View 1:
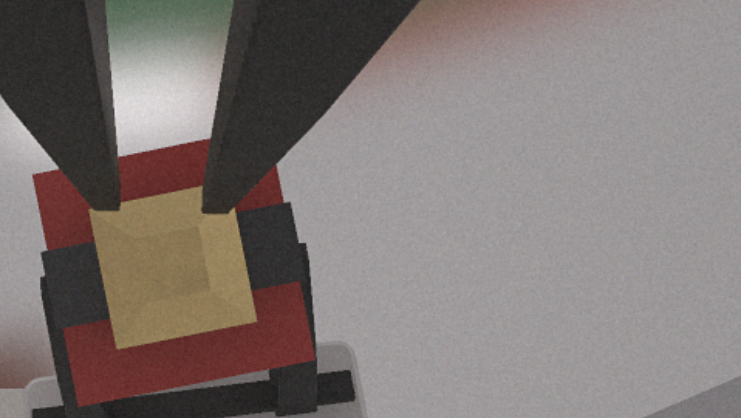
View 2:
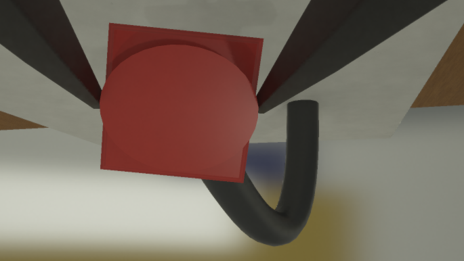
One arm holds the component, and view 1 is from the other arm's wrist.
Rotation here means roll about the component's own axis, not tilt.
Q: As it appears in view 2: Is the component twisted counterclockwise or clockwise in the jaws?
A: clockwise
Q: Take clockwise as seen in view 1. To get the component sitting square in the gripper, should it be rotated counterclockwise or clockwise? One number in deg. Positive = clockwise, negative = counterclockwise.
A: 4
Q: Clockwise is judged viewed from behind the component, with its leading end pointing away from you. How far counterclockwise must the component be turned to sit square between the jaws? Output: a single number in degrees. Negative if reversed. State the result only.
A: 4
